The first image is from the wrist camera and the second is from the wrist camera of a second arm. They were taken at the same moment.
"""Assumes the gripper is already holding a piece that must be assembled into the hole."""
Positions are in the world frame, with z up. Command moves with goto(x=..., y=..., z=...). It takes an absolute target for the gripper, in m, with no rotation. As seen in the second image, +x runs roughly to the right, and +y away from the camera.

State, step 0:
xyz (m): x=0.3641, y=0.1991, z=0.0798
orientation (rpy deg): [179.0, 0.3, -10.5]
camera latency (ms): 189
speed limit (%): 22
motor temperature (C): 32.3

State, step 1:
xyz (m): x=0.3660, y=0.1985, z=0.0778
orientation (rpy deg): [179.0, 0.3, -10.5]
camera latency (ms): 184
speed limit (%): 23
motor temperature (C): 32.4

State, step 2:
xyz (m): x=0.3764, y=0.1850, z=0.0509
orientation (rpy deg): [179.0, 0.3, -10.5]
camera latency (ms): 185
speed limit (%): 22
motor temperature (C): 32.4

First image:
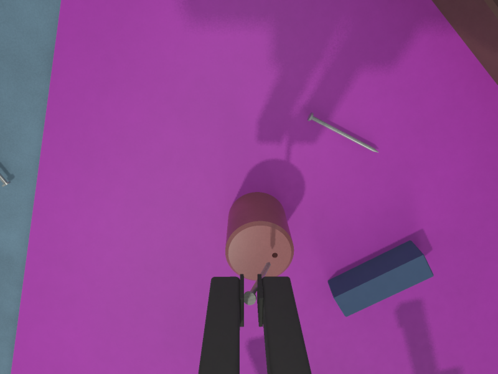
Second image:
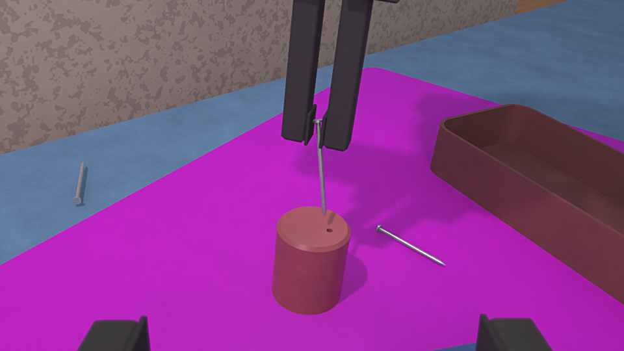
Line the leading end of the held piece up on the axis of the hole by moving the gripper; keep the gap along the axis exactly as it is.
goto(x=0.3795, y=0.1842, z=0.0509)

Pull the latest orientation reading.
[179.0, 0.3, -10.5]

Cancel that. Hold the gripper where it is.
goto(x=0.3764, y=0.1850, z=0.0509)
